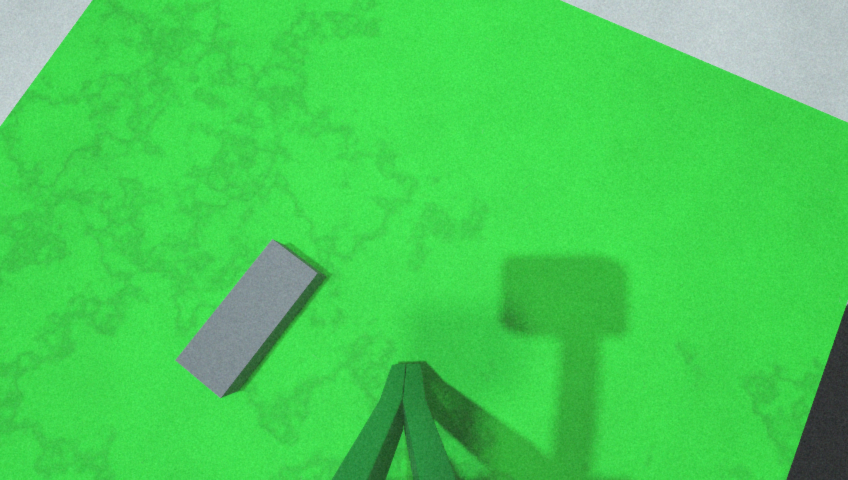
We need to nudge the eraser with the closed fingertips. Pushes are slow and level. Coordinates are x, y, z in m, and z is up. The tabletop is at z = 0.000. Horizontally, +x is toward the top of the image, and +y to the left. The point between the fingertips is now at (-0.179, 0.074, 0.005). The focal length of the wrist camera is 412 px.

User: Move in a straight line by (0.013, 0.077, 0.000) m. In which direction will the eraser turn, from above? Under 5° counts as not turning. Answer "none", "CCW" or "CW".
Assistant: CW

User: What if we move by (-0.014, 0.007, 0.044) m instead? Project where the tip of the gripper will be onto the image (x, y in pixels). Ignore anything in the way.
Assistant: (367, 461)

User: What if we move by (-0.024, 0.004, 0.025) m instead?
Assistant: (387, 476)
